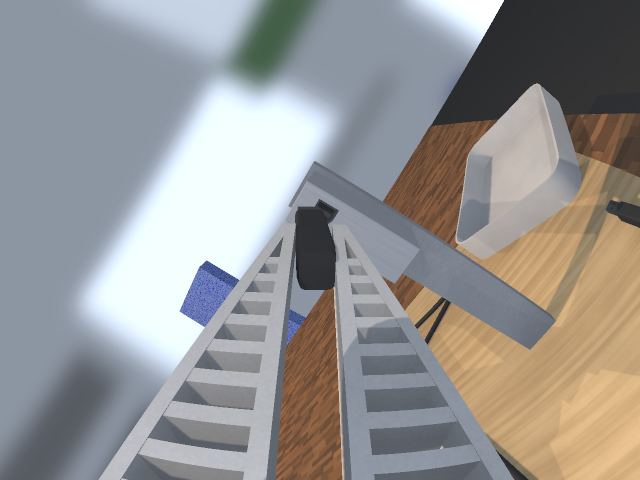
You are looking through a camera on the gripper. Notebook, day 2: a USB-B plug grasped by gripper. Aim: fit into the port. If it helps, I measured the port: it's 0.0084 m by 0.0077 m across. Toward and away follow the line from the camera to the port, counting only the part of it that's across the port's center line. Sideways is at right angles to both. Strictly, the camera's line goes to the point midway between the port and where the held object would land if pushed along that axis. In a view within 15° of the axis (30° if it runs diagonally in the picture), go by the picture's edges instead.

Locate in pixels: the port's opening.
(323, 213)

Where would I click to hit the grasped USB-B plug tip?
(307, 215)

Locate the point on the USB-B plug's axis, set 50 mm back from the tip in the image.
(316, 268)

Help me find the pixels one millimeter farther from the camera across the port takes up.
2.1

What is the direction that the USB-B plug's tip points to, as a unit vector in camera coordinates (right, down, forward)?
[-0.07, -0.31, 0.95]

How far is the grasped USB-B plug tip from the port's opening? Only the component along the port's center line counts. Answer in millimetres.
21 mm

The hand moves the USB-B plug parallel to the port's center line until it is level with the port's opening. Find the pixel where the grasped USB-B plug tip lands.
(314, 201)

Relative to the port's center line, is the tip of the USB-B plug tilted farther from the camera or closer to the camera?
farther

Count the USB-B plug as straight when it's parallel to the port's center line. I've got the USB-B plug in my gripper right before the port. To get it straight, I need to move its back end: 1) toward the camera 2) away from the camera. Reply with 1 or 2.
2

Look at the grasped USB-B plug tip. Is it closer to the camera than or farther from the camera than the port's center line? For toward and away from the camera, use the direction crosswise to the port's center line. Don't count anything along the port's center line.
closer

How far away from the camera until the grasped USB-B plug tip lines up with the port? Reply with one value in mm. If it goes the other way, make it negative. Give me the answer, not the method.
3

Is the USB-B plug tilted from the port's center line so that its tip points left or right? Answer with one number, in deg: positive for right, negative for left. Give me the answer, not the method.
-9.6

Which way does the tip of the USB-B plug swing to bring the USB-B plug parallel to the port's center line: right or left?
right

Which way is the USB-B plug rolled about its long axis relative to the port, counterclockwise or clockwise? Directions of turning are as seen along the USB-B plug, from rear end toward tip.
counterclockwise
